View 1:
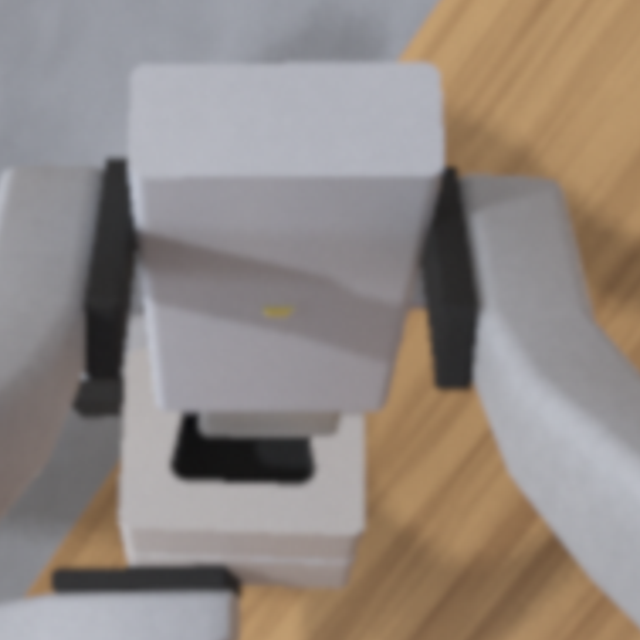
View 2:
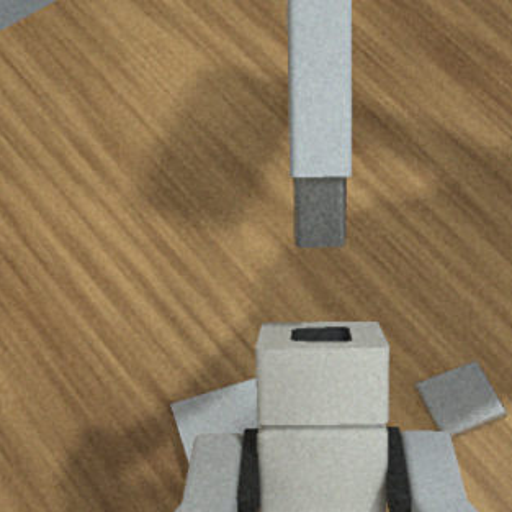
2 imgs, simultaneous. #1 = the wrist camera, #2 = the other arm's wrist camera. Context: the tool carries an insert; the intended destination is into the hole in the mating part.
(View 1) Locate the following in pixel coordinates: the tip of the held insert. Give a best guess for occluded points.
(269, 400)
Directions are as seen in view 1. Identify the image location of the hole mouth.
(243, 440)
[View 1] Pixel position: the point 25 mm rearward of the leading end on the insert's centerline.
(274, 299)
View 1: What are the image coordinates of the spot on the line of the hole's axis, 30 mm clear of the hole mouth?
(245, 331)
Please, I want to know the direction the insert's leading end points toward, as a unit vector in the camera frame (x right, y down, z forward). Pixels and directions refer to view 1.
[0.04, 0.39, 0.92]
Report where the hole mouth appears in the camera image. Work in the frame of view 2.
(320, 334)
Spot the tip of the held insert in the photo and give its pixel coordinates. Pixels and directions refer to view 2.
(319, 244)
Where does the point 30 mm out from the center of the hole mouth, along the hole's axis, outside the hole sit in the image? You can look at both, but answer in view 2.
(319, 103)
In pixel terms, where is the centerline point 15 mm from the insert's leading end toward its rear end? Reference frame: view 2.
(318, 128)
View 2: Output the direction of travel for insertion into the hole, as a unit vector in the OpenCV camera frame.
[0.02, 0.96, 0.27]
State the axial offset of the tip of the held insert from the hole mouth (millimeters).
12.0
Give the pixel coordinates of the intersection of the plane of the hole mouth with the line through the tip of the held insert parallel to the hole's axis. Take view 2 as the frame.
(319, 331)
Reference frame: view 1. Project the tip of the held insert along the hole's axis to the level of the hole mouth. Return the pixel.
(266, 439)
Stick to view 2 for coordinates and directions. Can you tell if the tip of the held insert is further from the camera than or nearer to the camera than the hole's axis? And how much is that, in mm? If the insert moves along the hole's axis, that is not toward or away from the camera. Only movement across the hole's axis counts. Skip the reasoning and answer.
2.1 mm further
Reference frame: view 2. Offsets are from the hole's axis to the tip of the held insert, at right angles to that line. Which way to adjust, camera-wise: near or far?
Near.
